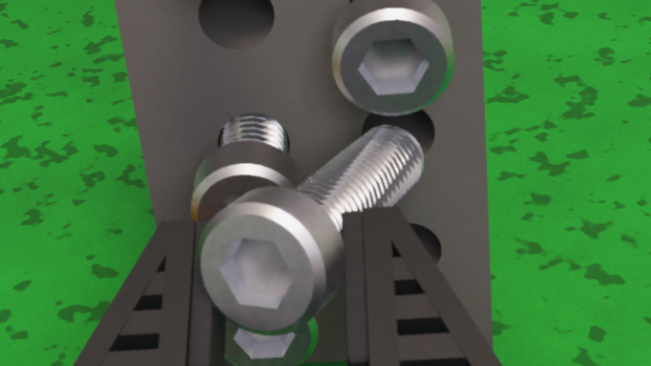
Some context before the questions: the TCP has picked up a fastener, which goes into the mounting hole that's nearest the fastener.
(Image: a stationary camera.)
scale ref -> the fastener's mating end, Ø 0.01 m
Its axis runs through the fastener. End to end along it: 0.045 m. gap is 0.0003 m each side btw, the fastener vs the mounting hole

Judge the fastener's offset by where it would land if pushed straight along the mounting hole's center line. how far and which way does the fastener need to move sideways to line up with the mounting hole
1.2 mm right

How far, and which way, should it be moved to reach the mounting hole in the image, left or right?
1.2 mm right

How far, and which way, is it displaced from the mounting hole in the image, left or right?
1.2 mm left

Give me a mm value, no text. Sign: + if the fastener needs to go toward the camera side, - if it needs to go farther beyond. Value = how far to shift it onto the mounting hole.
-3.1

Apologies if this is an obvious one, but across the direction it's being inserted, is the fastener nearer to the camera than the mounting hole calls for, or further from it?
nearer

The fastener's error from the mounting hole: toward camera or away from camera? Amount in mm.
Toward camera, 3.1 mm.

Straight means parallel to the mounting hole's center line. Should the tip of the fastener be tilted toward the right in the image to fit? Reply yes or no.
no

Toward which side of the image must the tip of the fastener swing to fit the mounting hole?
Left

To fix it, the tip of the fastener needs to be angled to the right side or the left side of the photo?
It needs to be angled to the left side.

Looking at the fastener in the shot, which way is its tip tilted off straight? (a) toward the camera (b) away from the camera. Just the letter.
b

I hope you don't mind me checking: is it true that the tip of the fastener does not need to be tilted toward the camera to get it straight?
No

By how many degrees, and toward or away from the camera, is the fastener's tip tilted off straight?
17 degrees, away from the camera.
